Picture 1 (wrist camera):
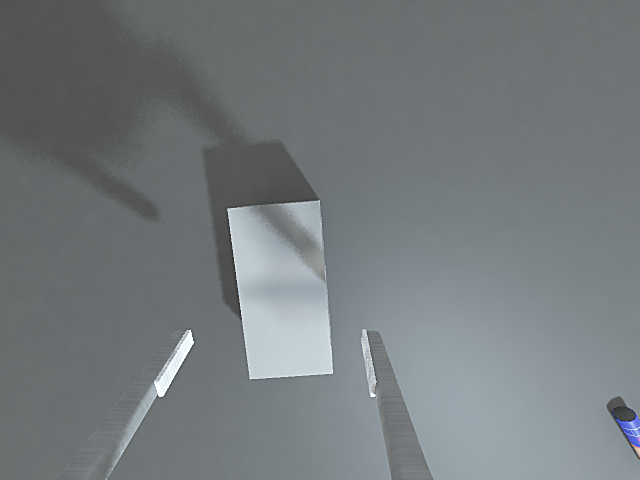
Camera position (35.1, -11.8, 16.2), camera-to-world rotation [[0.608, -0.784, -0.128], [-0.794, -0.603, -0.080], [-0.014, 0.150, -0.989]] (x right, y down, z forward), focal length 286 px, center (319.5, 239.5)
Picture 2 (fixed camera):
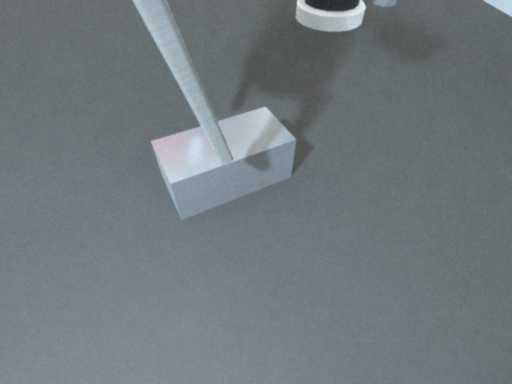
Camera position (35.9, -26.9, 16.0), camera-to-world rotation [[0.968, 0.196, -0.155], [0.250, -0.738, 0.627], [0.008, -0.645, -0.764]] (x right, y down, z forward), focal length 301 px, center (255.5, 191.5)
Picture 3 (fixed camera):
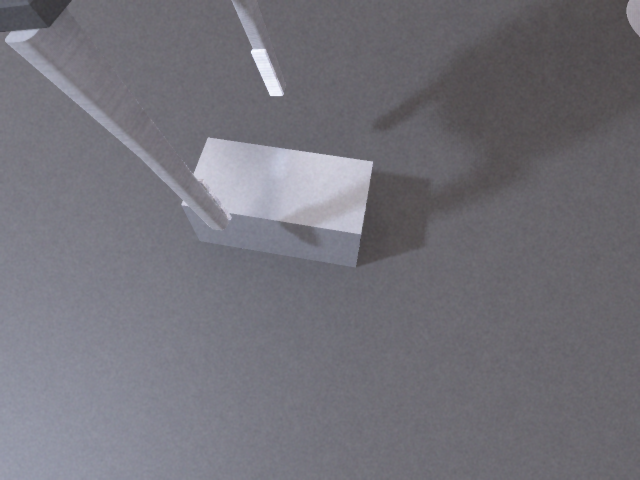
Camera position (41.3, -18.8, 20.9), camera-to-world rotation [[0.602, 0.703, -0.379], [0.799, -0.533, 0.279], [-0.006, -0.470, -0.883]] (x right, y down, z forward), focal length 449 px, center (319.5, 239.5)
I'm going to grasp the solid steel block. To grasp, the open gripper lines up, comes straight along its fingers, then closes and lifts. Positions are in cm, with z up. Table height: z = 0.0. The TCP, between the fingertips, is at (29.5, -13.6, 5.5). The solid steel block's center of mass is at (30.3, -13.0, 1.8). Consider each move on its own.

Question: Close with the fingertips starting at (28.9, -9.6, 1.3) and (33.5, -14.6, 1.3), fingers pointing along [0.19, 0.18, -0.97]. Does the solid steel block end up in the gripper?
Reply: Yes

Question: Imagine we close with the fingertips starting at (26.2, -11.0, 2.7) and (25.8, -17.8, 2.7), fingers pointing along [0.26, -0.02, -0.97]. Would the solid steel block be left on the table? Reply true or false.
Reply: true

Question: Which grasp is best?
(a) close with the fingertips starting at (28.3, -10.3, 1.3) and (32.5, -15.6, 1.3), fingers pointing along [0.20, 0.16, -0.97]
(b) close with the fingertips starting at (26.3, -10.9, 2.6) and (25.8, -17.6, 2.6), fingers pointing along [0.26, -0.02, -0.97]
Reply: (a)

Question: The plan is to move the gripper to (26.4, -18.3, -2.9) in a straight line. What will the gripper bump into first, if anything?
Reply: The table

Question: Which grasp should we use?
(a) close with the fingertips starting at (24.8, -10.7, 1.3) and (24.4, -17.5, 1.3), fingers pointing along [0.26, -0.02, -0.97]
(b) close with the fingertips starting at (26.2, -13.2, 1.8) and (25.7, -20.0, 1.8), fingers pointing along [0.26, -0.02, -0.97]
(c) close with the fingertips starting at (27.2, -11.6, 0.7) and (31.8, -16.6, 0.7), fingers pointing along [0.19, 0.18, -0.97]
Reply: (c)

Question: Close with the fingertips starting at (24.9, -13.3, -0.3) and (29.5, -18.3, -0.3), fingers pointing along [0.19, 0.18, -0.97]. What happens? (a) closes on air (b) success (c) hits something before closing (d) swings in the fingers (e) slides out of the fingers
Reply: c

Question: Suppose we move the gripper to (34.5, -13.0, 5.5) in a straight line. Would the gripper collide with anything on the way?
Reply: No

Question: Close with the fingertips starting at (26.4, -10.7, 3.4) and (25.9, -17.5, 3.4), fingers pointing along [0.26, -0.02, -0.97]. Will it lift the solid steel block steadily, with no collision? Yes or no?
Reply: No

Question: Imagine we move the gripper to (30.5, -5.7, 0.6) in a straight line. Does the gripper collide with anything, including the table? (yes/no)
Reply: yes
